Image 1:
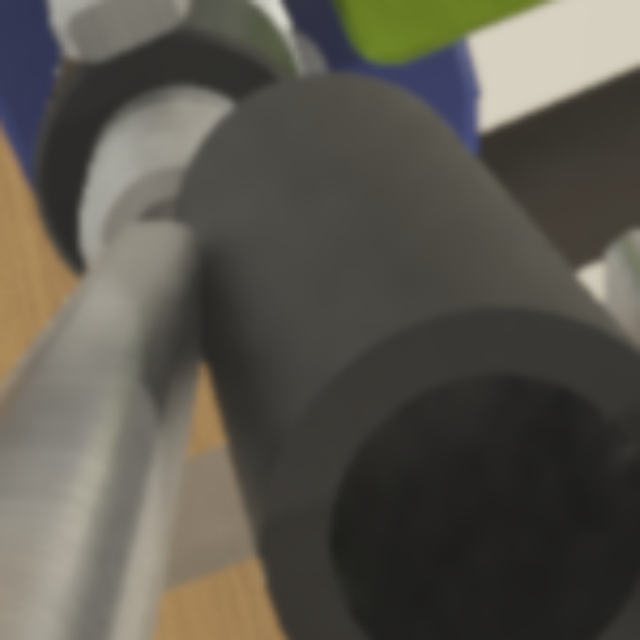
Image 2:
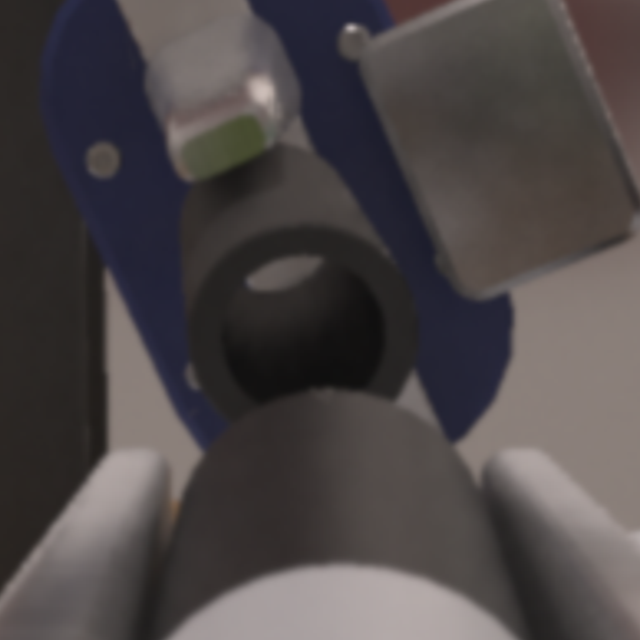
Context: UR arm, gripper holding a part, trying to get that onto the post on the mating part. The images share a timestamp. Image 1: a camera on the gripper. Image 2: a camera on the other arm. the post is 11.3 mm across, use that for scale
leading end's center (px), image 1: (328, 223)
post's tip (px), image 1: (181, 247)
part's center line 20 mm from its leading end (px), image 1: (386, 332)
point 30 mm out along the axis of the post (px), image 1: (182, 395)
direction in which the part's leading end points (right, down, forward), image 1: [-0.14, -0.18, 0.97]
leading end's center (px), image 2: (304, 337)
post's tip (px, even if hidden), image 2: (327, 452)
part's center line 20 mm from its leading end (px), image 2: (285, 281)
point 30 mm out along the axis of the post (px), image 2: (323, 367)
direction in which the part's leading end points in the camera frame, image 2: [0.06, 0.23, -0.97]
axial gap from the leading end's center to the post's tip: 2.3 mm
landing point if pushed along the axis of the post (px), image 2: (304, 343)
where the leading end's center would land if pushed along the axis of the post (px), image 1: (325, 215)
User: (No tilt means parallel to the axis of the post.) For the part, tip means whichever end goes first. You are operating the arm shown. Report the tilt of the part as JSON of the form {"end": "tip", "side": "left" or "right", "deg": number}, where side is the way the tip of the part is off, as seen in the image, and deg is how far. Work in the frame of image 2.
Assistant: {"end": "tip", "side": "right", "deg": 4}
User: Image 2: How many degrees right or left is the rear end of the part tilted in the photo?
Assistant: 4° left.
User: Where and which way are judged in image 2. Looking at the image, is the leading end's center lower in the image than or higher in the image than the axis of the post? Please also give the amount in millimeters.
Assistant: 7.8 mm higher
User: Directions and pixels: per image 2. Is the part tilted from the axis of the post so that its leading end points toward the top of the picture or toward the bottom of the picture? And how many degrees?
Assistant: 3° down
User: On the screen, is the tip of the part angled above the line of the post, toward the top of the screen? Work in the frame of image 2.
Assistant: No
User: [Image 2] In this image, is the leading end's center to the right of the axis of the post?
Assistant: no
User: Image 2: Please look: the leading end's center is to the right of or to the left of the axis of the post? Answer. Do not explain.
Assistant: left
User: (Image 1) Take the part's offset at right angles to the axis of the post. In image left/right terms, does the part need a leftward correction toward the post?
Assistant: Yes
